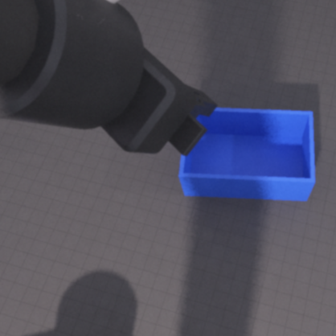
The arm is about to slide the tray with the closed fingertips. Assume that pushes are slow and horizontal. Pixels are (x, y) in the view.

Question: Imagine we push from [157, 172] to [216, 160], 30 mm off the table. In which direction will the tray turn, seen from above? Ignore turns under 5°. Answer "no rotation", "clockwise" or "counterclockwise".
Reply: no rotation
